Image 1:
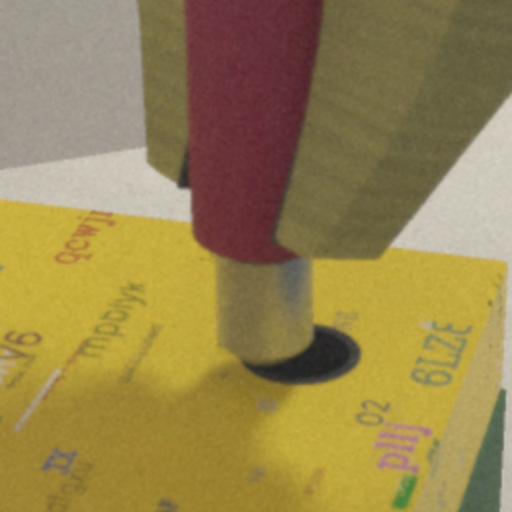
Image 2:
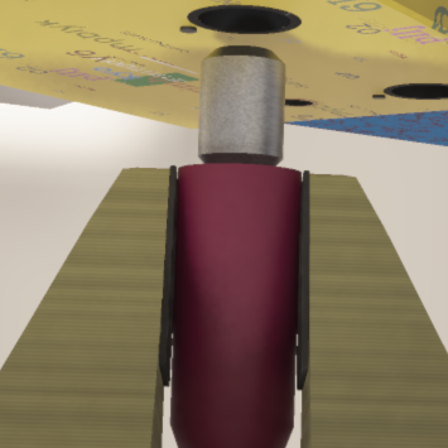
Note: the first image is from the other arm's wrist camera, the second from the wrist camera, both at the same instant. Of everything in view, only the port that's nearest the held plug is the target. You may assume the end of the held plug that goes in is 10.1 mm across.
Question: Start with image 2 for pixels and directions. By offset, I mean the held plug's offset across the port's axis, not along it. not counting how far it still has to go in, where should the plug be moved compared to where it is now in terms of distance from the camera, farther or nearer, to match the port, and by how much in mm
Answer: nearer, 4.8 mm

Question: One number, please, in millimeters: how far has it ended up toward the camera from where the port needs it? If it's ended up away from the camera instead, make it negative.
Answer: -4.8 mm

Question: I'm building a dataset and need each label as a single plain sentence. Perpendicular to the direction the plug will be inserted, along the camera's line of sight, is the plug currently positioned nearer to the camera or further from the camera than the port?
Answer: It is positioned further from the camera.
